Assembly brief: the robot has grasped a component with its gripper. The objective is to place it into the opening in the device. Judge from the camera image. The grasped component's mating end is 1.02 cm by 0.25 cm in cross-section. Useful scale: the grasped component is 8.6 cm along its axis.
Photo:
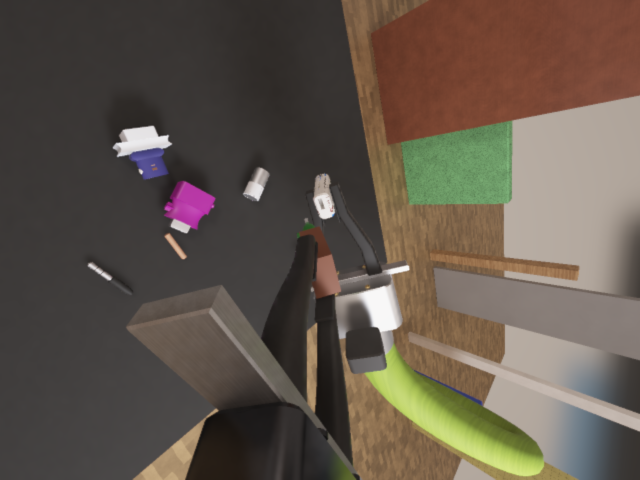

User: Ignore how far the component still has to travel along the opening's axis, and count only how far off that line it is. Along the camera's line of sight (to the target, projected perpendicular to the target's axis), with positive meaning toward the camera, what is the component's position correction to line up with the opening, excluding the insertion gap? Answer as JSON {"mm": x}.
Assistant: {"mm": 3.8}
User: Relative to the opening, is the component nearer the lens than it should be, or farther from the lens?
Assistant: Farther
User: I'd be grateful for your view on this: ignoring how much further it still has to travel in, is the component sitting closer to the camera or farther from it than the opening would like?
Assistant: farther
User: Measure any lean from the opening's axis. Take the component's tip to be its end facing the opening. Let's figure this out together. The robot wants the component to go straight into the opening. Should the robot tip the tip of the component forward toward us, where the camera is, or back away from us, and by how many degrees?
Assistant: Forward toward us, 13 degrees.
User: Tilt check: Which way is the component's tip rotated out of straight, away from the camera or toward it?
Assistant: The tip is rotated 13° away from the camera.
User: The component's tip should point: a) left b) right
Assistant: b
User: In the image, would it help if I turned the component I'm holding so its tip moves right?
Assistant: Yes
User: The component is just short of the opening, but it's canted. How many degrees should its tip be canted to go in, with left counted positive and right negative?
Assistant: -9°
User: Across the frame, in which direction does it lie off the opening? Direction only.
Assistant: left
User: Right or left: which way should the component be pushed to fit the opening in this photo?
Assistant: It should be pushed to the right.
